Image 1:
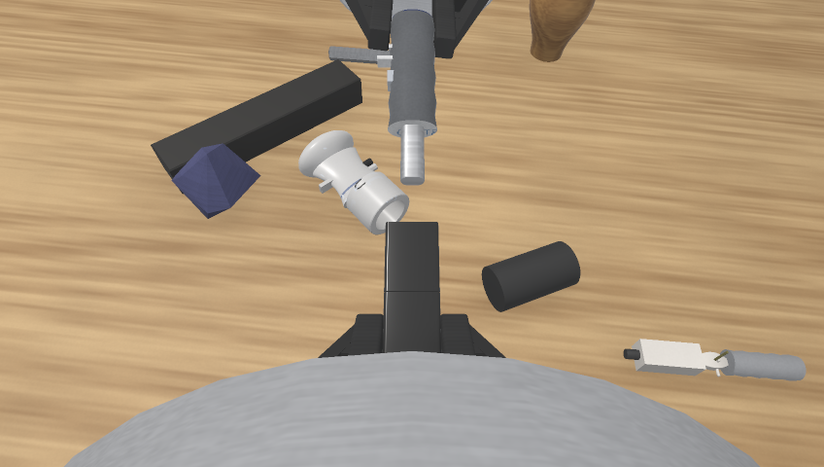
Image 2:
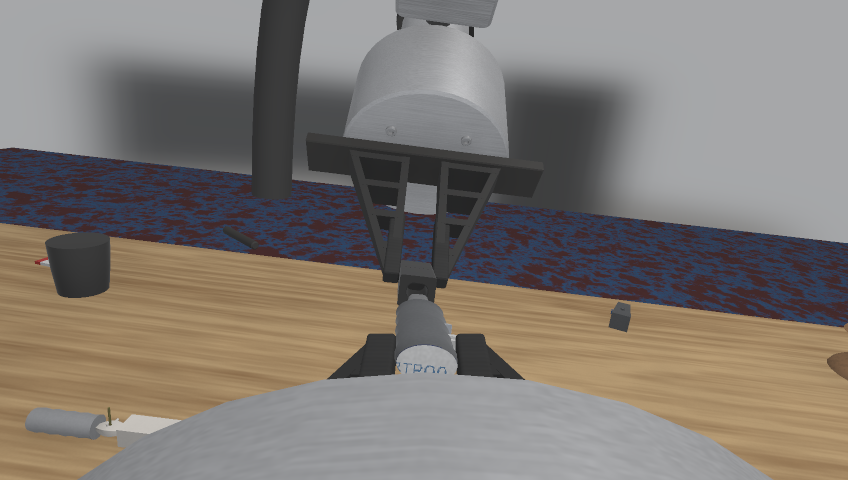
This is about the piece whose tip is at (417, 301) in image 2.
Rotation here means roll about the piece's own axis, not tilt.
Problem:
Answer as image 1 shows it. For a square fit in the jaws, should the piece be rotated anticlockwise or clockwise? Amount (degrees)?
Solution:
7° clockwise

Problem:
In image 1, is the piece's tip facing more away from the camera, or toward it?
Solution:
toward
